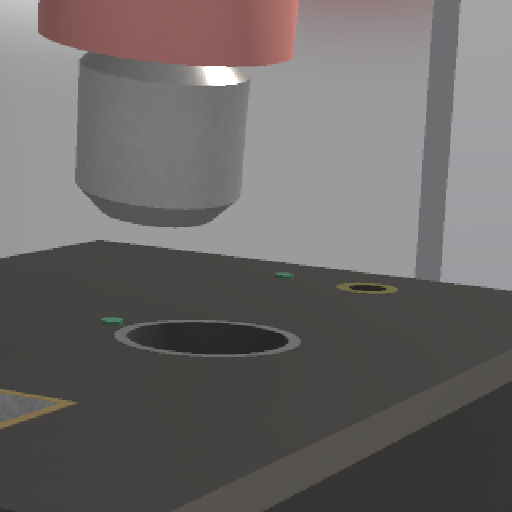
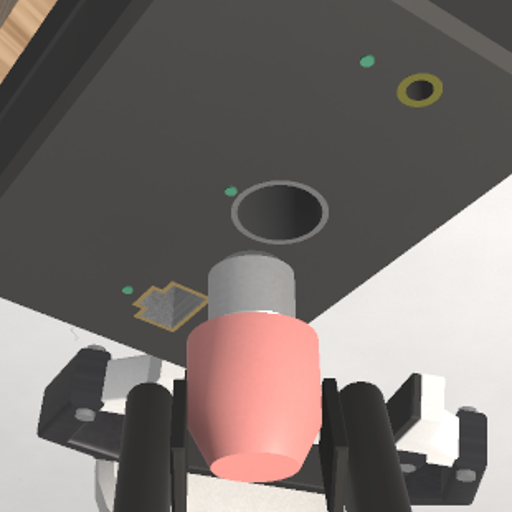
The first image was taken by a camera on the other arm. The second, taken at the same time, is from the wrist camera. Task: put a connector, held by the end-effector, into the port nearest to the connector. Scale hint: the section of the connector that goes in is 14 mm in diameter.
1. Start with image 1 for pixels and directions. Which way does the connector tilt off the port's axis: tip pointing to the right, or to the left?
left
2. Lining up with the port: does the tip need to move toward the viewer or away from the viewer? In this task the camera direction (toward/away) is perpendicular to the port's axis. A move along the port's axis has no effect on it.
away
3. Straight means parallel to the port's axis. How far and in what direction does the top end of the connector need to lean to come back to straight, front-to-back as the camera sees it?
7° away from the camera
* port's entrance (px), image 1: (207, 337)
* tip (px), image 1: (156, 211)
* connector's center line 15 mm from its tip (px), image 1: (167, 28)
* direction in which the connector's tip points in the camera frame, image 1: [-0.11, 0.88, 0.46]
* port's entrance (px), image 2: (279, 213)
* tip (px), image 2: (250, 265)
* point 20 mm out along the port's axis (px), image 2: (279, 310)
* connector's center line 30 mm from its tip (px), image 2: (254, 436)
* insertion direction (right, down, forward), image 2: [0.05, -0.84, 0.55]
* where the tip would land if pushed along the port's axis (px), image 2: (252, 214)
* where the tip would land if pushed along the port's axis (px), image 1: (155, 338)
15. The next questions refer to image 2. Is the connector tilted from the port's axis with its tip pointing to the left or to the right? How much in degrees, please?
left, 2°
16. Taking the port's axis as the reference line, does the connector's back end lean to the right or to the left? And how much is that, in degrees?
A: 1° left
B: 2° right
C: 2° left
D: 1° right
B
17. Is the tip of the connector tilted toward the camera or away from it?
toward
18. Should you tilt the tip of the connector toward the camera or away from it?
away
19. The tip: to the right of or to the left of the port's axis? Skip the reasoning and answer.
left
